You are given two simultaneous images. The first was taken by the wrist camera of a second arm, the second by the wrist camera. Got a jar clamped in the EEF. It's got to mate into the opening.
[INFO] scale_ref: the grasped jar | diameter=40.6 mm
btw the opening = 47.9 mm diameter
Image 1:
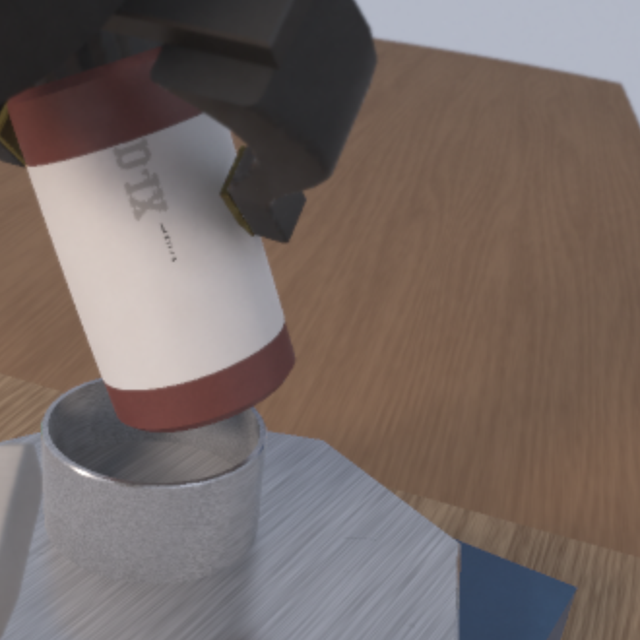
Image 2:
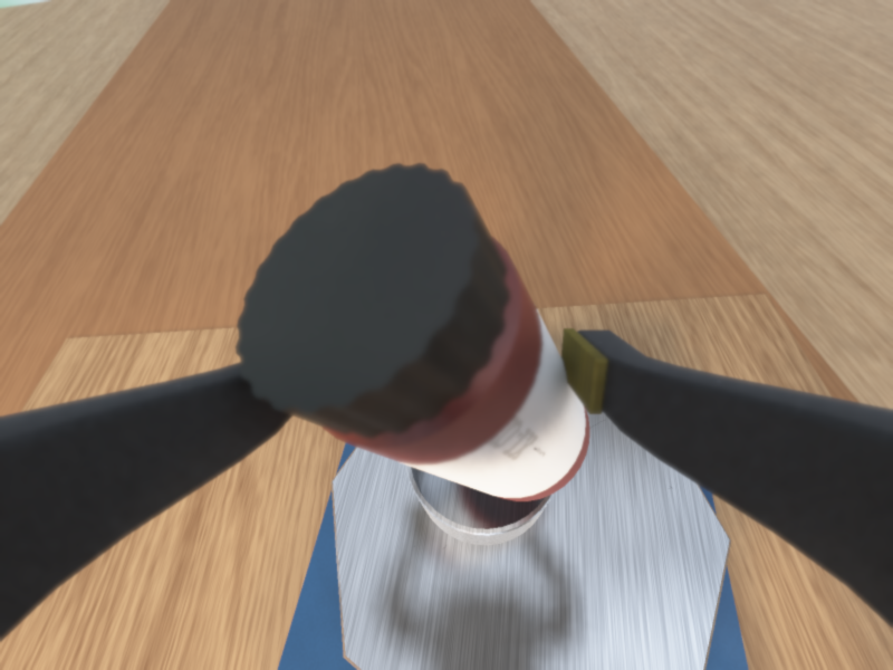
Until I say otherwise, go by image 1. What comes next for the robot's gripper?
Tilt the jar's rear end 20.8° right and 5.5° to the near side, pivoting on its leading end. Shift the jar 11.4 mm left and 3.9 mm to the far side. Then slide it straight in.
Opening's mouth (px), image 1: (154, 424)
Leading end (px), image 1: (207, 390)
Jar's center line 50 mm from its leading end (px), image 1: (135, 170)
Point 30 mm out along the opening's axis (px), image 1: (159, 300)
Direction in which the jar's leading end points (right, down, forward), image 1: [0.25, 0.87, 0.43]
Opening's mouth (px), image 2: (481, 448)
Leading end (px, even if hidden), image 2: (520, 430)
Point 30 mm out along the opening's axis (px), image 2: (481, 412)
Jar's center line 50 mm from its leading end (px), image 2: (452, 369)
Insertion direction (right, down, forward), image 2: [0.08, 0.56, 0.82]
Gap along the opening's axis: 11.3 mm
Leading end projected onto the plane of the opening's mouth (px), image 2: (518, 442)
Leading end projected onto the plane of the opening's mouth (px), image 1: (204, 435)
